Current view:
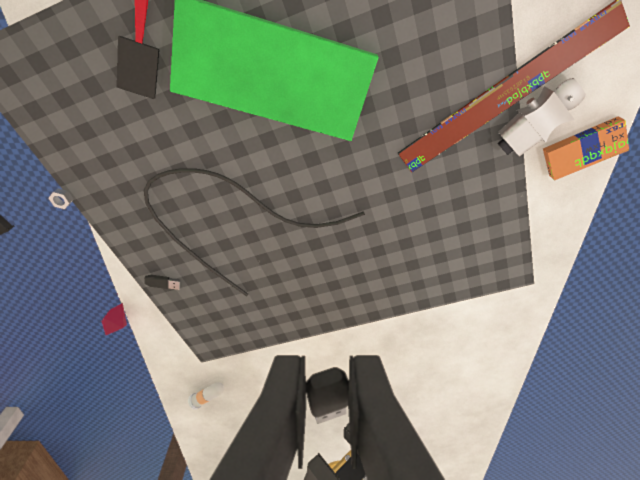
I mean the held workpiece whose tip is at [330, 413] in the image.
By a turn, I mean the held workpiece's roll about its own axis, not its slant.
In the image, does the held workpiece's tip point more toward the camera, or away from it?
Away

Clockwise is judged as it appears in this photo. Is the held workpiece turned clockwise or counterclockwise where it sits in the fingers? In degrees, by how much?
Counterclockwise, 18°

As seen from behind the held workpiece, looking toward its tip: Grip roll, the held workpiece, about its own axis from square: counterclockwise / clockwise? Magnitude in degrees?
Counterclockwise, 18°

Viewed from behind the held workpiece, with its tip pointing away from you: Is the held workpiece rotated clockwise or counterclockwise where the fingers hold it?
Counterclockwise

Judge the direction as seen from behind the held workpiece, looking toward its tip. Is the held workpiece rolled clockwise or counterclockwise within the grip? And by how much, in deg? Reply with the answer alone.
Counterclockwise, 18°
